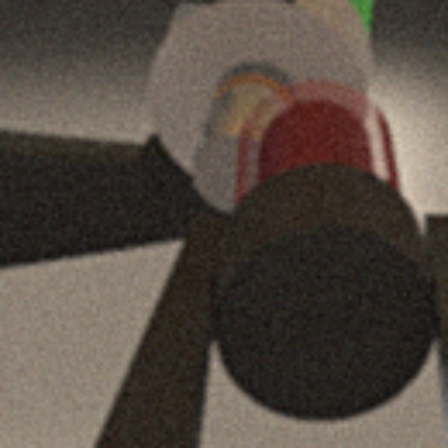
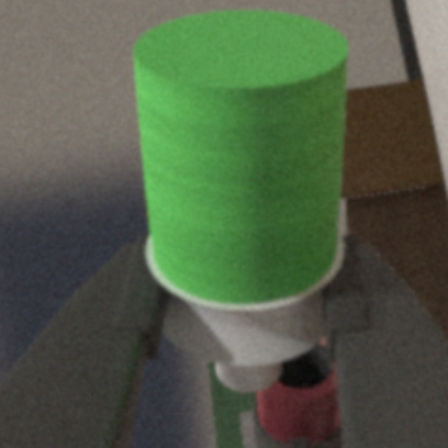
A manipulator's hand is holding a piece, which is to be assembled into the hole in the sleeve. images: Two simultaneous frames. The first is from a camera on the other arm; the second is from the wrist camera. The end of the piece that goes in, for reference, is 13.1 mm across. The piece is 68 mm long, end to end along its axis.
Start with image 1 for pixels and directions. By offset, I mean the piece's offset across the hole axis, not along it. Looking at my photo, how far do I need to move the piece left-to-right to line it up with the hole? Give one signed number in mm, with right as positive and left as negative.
+10 mm
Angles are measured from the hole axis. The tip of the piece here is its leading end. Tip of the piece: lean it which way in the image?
Right
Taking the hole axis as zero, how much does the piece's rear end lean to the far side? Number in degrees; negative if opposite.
-1
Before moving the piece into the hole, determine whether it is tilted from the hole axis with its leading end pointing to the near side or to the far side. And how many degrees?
far side, 1 degree
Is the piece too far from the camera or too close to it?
Too far from the camera, by 11 mm.
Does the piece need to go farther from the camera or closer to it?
Closer to the camera, by 11 mm.
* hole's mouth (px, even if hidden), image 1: [315, 151]
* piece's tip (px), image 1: [237, 174]
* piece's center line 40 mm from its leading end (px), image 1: [275, 33]
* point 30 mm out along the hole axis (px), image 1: [308, 38]
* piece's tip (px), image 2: [248, 369]
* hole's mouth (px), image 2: [301, 363]
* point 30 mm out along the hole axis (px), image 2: [303, 270]
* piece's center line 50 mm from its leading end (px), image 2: [242, 151]
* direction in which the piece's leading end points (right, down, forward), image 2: [-0.01, 0.87, 0.49]
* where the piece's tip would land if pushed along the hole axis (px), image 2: [251, 402]
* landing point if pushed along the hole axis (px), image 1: [234, 229]
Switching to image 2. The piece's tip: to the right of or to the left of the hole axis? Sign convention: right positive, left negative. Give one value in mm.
-11
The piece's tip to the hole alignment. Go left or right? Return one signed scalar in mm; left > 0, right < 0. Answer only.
-11
